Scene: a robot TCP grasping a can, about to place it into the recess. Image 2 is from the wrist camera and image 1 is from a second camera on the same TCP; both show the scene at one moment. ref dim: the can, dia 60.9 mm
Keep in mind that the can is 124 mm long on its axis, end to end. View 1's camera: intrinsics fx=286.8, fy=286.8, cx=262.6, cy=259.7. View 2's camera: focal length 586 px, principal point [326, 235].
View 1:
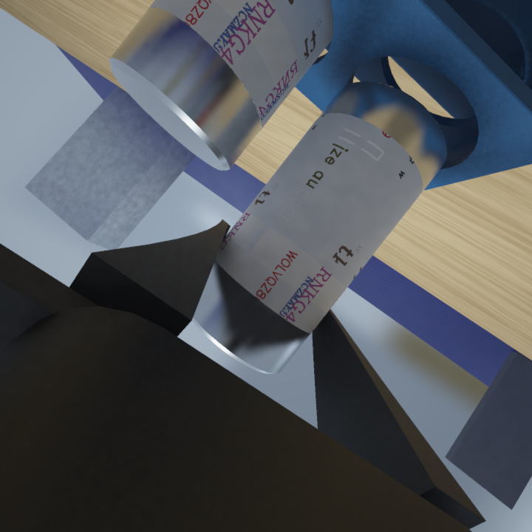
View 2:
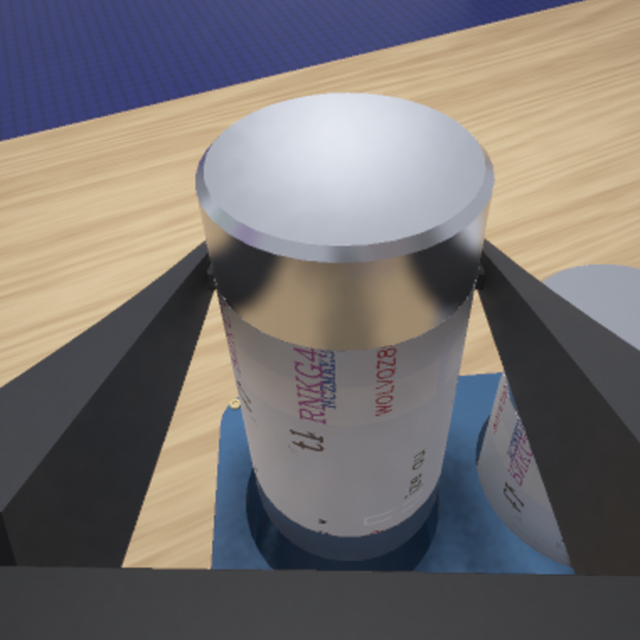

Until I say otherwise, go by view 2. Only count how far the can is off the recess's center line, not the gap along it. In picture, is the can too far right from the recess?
Yes

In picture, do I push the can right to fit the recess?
No

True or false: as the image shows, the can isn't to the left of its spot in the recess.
True

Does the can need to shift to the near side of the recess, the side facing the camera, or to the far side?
near

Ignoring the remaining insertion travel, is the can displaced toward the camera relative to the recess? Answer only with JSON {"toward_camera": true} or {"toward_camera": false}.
{"toward_camera": false}
